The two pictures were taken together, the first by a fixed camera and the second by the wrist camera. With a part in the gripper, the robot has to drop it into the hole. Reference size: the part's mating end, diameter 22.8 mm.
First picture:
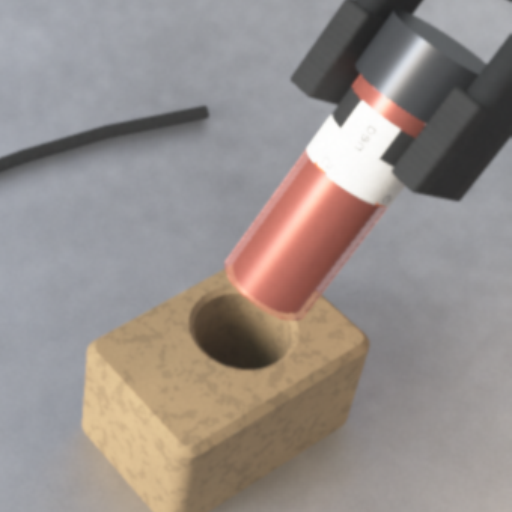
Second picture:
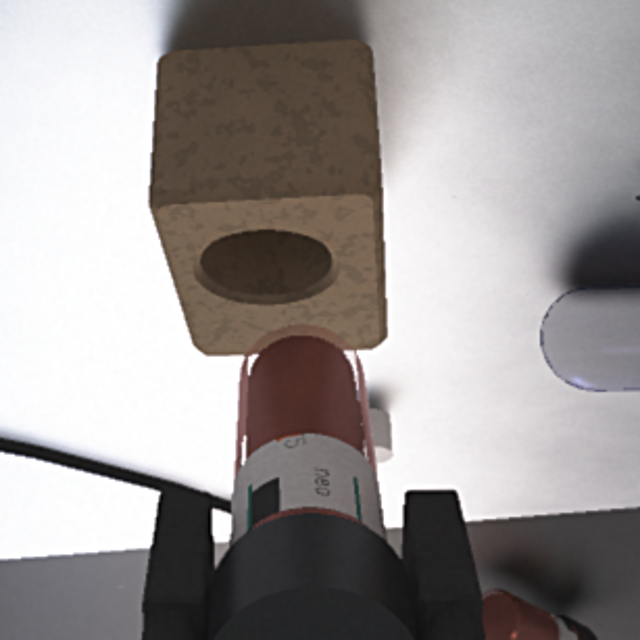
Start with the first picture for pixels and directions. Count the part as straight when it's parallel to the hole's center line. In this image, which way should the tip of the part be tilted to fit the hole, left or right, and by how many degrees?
Right, 23 degrees
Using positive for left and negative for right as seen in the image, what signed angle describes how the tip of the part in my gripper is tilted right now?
23°
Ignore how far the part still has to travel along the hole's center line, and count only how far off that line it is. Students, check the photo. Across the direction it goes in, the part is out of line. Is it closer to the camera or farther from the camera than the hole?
Closer
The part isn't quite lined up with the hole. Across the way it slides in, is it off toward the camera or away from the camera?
toward
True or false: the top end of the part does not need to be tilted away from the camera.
True
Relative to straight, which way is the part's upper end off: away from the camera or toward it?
Its upper end is off away from the camera.
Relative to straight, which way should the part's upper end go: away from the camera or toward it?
Its upper end should go toward the camera.
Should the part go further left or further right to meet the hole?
left
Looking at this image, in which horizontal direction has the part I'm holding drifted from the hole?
To the right.
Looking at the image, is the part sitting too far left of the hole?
No
